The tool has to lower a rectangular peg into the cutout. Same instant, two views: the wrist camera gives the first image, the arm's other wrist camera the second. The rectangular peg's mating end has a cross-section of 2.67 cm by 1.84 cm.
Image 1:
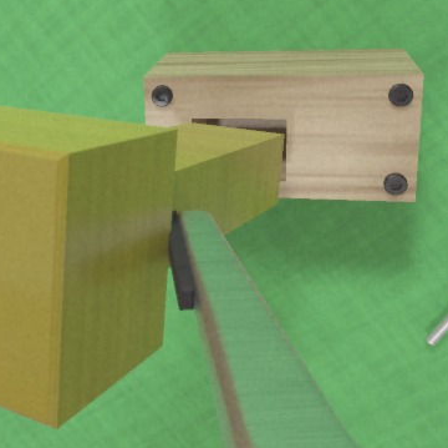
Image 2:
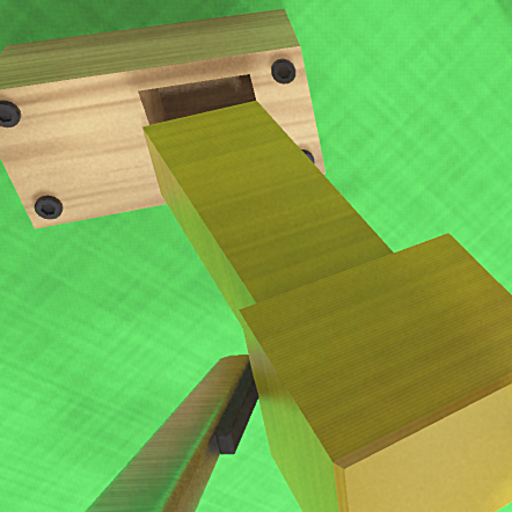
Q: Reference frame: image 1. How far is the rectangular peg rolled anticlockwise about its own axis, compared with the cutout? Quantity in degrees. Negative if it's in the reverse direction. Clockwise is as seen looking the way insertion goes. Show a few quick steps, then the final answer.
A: Across its tip, its midline runs from [229, 195] to [235, 128]
Matched to the cutout, that would run from [231, 195] to [233, 128]
So it's rolled about 3° clockwise
So: -3
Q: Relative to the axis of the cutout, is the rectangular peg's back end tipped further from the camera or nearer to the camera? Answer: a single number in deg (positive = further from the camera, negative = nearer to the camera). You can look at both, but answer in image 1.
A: -5
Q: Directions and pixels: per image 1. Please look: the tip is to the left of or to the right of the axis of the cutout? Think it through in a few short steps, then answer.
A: Tip at [232, 162], cutout at [238, 149]
Gap along the axis ≈ 16.1 mm
Pushed straight in, it lands at [237, 144]
Its miss has a component of 2.4 px to the left
Scale that way ≈ 3.49 px/mm
Offset = 2.4 / 3.49 = 0.7 mm
So: Left
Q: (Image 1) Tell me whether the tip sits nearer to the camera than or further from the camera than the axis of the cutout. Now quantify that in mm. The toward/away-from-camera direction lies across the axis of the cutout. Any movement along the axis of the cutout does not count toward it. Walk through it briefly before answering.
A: Image 1: tip at [232, 162], cutout at [238, 149]
Image 2: tip at [209, 147], cutout at [205, 117]
Let g be the gap along the axis, d the offset away from image 1's camera, and s the offset to the right in image 1
s ≈ -0.7 mm
In image 1 it looks 3.6 mm out along the axis: 0.31 g + 0.95 d = 3.6
In image 2 it looks 7.0 mm out along the axis: 0.35 g - 0.94 d - 0.03 s = 7.0
Solving: g = 16.1 mm, d = -1.4 mm
So: Nearer, 1.4 mm
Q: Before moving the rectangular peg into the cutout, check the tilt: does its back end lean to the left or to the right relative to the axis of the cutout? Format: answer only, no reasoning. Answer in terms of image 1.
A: Left
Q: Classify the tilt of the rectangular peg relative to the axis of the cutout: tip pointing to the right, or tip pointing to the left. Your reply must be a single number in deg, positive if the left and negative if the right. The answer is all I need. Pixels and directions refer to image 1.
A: -18
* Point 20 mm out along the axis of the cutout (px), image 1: [232, 172]
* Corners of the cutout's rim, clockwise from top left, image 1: [191, 118], [286, 118], [286, 181], [193, 179]
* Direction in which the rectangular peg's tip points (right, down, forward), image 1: [0.52, -0.12, 0.85]
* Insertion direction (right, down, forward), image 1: [0.25, -0.30, 0.92]
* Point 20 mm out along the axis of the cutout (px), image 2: [206, 147]
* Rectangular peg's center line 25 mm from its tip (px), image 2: [248, 200]
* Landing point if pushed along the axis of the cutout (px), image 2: [208, 123]
